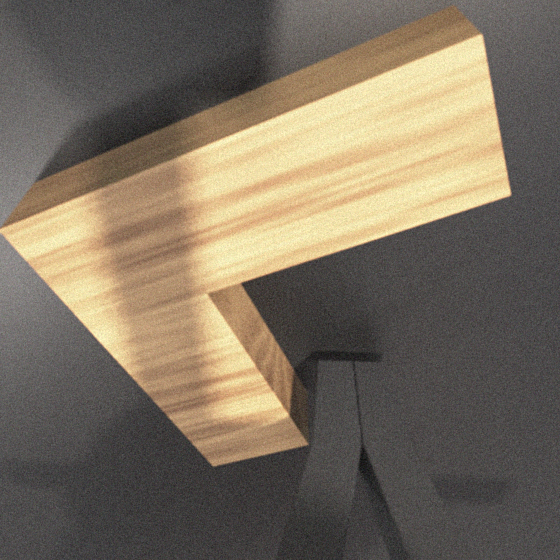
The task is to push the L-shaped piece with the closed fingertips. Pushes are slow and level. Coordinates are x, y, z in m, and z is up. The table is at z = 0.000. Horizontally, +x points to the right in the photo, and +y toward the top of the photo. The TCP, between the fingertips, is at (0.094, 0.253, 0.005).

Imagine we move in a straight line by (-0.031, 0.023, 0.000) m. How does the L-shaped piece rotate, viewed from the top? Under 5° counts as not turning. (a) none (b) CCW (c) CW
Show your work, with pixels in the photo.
The push goes from (350, 374) to (219, 303).
In the photo, it goes mostly left.
The center of mass is at (232, 270). Projected to the push's height, it's at (234, 260).
The push's line passes below the center of mass.
Pushing left, below the center of mass, turns it clockwise.
Answer: c

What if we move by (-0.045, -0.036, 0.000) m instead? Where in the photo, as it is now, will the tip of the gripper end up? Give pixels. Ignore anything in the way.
(186, 453)

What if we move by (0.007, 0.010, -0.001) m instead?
(384, 343)
